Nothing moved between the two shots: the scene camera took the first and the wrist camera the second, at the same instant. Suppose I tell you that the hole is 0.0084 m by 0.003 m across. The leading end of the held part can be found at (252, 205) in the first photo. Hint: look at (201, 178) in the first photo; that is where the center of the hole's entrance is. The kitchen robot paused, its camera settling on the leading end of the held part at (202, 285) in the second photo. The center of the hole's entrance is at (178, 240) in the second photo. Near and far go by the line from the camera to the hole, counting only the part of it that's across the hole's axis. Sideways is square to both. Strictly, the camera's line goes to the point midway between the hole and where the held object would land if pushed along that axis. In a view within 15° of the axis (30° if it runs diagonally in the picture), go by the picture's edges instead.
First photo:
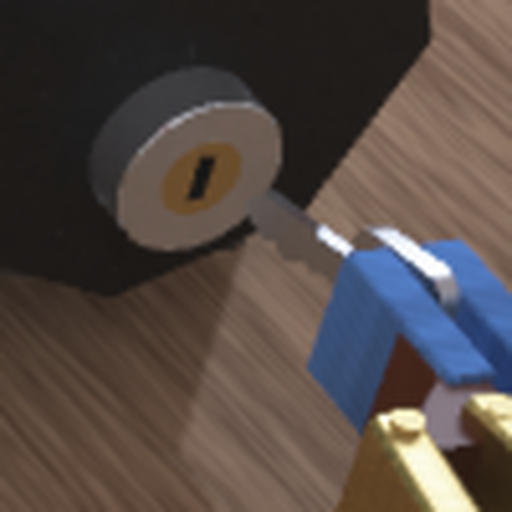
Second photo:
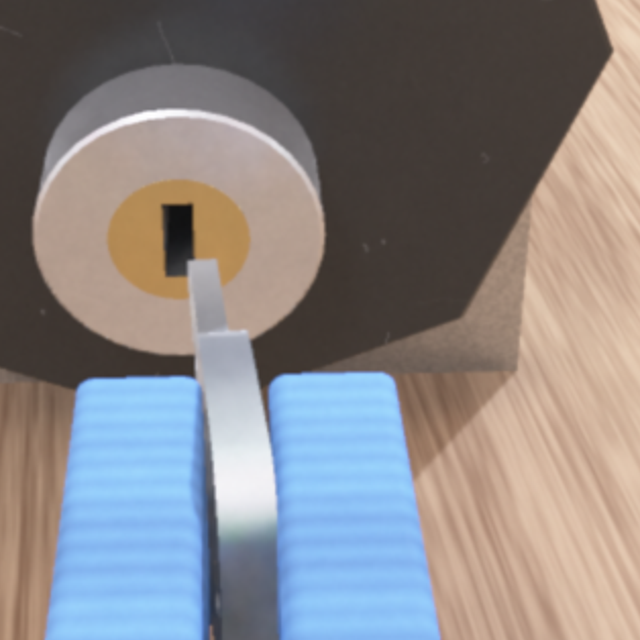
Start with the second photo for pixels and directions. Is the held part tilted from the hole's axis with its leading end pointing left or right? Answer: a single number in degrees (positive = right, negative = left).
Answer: -4
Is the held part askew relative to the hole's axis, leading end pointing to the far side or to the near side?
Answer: Far side
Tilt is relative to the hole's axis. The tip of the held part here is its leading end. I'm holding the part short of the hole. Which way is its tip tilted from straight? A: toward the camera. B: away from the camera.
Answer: B
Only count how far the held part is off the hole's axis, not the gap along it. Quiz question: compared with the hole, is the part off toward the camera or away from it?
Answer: Toward it
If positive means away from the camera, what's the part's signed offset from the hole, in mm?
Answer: -2.4 mm
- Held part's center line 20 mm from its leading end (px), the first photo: (331, 265)
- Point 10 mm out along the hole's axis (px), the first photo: (233, 216)
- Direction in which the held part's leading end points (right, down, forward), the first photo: [-0.39, -0.49, 0.78]
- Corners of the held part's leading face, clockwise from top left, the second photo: (188, 274), (214, 272), (215, 296), (189, 297)
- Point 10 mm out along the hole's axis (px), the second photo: (176, 303)
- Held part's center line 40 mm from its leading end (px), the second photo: (242, 574)
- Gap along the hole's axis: 10.5 mm
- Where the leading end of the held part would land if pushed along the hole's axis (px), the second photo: (202, 219)
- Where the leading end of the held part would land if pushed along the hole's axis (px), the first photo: (218, 165)
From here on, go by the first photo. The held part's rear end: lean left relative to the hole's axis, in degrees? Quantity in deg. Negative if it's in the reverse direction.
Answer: -9
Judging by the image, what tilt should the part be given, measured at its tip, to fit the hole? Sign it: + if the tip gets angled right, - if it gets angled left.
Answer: 9°
